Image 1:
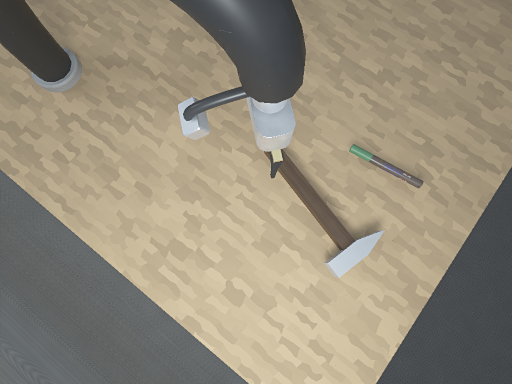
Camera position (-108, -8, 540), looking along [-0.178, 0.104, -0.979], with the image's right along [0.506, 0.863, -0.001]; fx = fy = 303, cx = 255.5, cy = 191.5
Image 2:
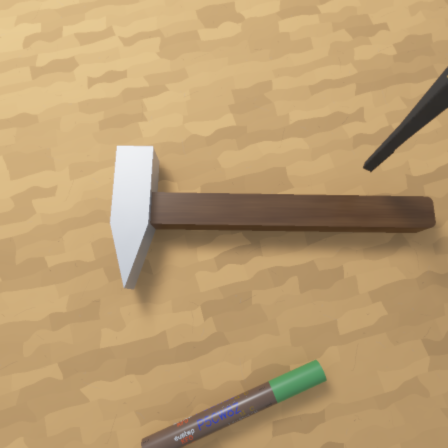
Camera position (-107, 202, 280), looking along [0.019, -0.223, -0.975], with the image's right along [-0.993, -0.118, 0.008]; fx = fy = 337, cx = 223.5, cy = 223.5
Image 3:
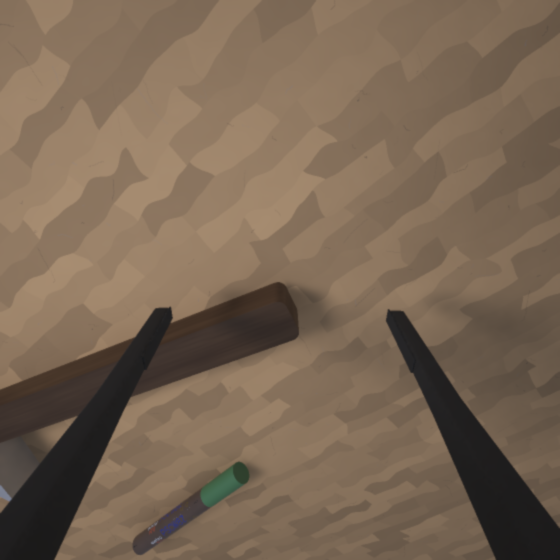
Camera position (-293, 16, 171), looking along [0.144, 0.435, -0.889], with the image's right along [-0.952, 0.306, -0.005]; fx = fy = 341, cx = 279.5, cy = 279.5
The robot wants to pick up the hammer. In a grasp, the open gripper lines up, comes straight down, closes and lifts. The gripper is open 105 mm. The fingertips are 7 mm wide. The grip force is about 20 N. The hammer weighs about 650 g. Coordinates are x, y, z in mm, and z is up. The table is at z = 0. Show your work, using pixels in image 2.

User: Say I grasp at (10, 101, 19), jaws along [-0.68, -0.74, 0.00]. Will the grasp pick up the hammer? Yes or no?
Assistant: Open fingertips: (41, 199) and (145, 123)
Their height above the table: 19 mm
Way in: clear.
Between the pads: nothing. They close 4 mm to the side of it.
Answer: No
